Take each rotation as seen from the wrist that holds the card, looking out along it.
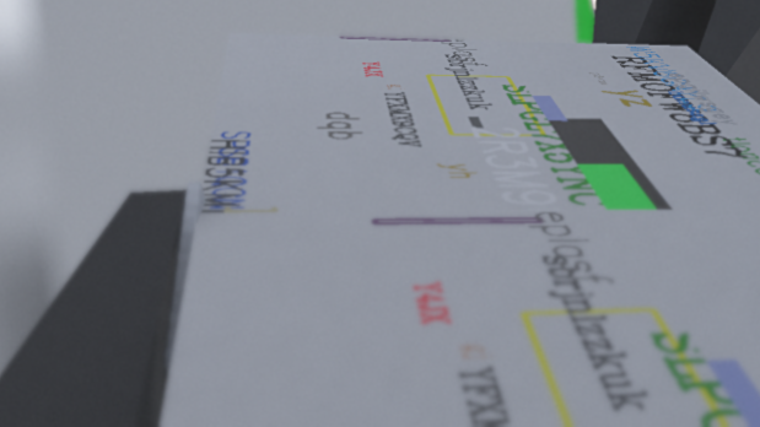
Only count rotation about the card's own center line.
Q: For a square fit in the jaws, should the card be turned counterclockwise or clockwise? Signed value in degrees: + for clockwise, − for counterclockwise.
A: -5

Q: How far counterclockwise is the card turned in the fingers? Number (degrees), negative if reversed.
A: -5

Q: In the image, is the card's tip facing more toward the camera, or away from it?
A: Away
